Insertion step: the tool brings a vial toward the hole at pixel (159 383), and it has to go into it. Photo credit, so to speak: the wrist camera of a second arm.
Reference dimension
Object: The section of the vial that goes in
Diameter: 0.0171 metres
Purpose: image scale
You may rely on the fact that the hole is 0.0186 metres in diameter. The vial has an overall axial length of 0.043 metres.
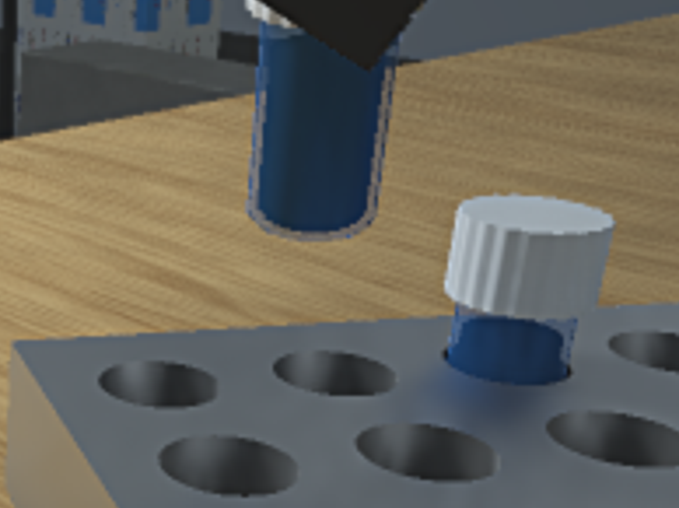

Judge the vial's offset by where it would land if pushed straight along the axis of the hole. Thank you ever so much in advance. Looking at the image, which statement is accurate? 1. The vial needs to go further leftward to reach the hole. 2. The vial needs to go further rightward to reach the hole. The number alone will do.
1
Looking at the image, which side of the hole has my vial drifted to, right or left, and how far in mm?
Right, 18.6 mm
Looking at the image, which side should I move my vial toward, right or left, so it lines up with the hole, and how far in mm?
Left, 18.6 mm
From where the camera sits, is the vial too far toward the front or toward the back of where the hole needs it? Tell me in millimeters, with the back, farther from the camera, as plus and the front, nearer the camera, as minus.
-3.7 mm
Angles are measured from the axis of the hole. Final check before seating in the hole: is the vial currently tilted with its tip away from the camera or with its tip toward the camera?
It is tilted with its tip 10° away from the camera.
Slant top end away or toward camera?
away
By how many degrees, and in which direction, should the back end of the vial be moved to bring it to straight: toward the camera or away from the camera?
10°, away from the camera
